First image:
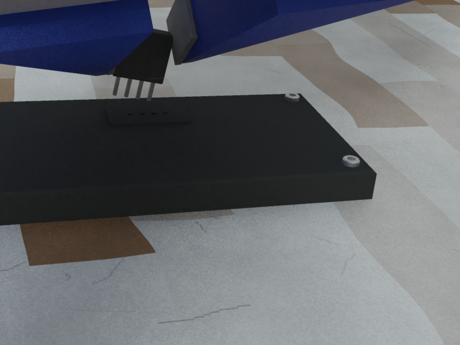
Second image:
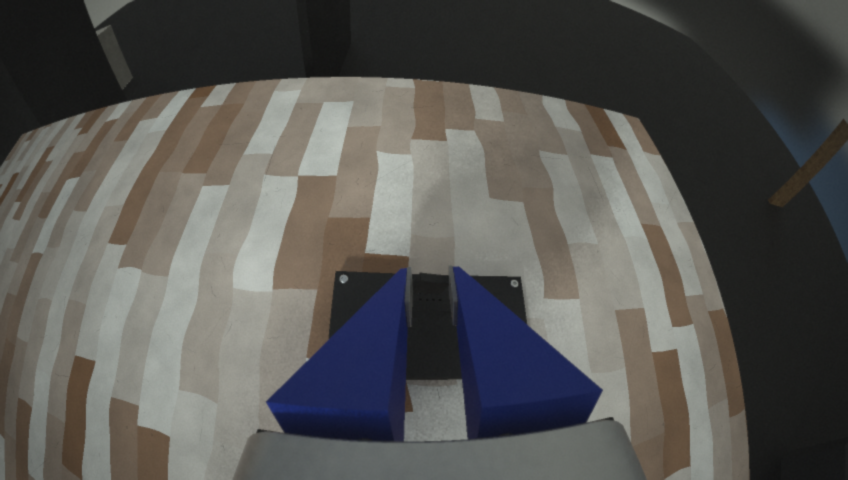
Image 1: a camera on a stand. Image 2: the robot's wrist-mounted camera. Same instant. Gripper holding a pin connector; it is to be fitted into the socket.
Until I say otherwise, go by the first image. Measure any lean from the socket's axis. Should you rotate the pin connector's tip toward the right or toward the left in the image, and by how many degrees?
Toward the right, 11°
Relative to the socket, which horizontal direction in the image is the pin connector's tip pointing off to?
Left
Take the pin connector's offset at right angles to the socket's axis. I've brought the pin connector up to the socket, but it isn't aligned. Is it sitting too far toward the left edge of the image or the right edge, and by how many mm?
The left edge, 4.9 mm
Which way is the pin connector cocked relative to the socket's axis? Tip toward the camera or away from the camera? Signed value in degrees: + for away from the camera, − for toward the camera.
-2
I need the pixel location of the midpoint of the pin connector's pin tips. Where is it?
(131, 97)
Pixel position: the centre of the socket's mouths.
(147, 113)
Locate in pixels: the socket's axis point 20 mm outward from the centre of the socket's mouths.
(149, 49)
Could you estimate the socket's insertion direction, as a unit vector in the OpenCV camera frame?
[-0.08, 0.89, 0.45]
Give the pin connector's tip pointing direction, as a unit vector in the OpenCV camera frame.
[-0.27, 0.88, 0.38]
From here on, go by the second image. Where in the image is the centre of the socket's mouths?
(430, 299)
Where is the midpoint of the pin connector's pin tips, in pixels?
(422, 293)
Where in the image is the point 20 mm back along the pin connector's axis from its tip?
(434, 279)
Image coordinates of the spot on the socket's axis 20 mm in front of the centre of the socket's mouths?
(434, 285)
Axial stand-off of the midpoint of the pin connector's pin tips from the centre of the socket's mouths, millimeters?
4.6 mm
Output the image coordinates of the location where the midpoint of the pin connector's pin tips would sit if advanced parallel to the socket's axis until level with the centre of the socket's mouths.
(421, 297)
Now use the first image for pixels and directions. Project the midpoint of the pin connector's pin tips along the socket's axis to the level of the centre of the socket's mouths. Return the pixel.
(131, 112)
